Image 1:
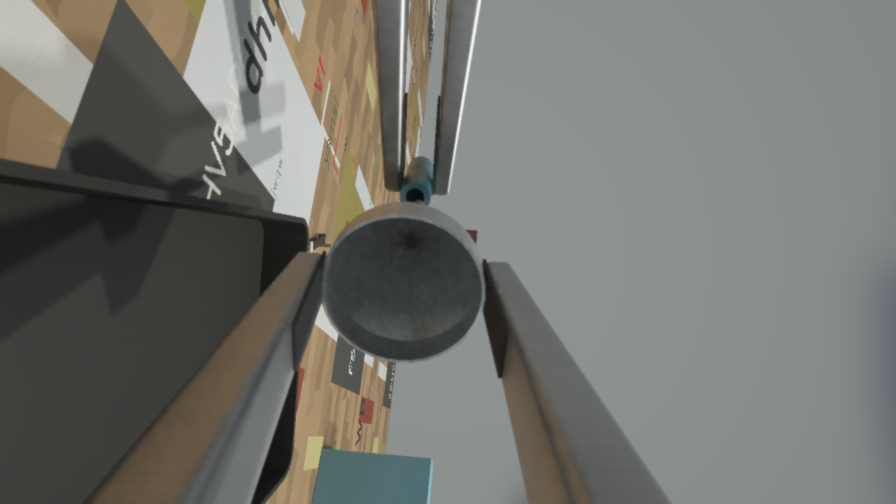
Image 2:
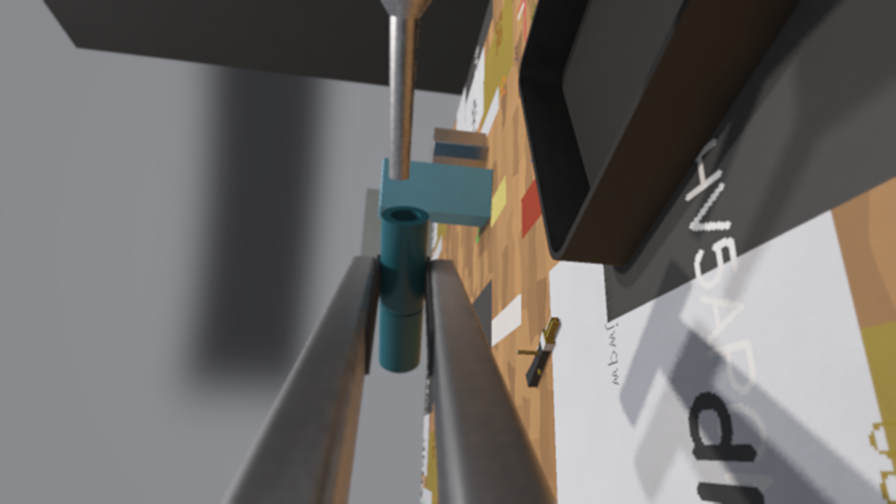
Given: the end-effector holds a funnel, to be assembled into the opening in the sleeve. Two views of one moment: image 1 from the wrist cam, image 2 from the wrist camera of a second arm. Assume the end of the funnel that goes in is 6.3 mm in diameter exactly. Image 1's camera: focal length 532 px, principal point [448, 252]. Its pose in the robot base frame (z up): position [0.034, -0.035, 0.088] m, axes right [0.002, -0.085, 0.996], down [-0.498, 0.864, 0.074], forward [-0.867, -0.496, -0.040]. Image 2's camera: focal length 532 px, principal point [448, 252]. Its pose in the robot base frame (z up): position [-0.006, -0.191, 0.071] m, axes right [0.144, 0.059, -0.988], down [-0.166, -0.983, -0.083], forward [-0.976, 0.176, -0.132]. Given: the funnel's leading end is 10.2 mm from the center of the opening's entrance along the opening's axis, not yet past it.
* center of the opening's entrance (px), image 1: [414, 197]
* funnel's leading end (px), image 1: [418, 206]
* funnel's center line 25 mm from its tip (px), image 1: [414, 229]
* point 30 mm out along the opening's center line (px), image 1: [409, 222]
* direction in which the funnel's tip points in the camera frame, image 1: [0.01, -0.39, 0.92]
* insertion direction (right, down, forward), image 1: [0.01, -0.39, 0.92]
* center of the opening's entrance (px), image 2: [405, 215]
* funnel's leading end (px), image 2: [399, 177]
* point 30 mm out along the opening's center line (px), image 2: [410, 96]
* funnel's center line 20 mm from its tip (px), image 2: [401, 95]
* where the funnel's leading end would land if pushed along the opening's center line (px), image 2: [397, 214]
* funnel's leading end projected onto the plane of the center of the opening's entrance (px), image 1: [419, 198]

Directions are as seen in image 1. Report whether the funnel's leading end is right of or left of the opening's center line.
right

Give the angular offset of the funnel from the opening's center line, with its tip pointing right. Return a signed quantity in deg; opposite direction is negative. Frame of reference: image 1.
0

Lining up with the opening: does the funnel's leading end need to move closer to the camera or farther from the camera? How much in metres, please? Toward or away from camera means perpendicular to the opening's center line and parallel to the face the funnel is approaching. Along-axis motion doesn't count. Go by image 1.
0.0001 m closer

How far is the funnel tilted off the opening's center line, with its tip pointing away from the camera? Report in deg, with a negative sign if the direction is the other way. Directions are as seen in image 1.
0

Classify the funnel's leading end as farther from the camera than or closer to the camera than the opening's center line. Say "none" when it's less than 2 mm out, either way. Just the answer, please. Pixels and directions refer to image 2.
none
